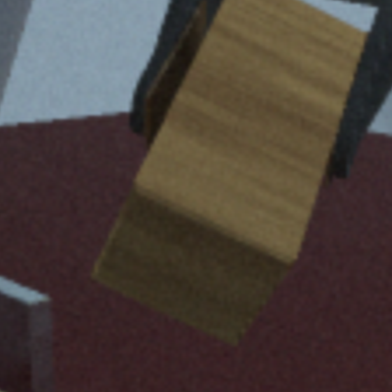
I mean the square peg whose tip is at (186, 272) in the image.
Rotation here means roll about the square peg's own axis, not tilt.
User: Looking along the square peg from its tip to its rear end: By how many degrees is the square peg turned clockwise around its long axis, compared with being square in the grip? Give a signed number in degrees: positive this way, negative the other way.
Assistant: 19

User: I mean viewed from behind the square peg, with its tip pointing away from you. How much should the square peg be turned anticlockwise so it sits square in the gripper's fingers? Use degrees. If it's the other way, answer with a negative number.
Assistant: -19
